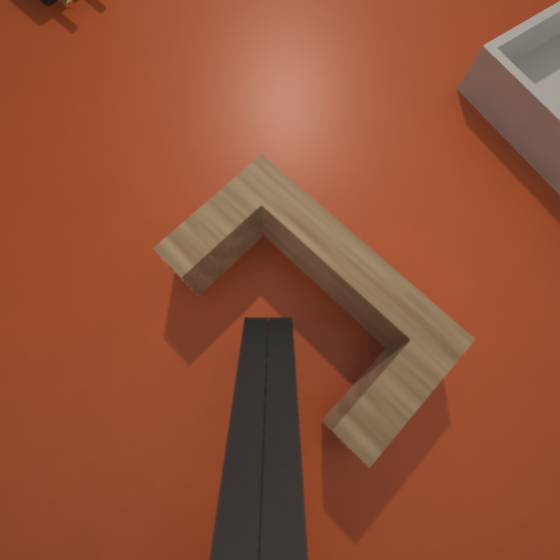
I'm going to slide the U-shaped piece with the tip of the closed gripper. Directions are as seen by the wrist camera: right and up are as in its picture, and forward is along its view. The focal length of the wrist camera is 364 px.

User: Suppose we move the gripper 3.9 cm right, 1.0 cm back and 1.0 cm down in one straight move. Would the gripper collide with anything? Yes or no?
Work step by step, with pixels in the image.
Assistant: Path of the gripper's tip: [268, 340] to [379, 374]
Height above the table: 1.1 cm to 1.8 cm
After 1.3 cm, a finger hits the U-shaped piece at [331, 428].
Answer: Yes

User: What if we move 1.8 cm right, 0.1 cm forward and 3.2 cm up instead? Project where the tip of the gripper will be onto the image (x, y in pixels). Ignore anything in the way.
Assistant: [314, 256]

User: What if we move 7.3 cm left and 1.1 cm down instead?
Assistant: [77, 368]
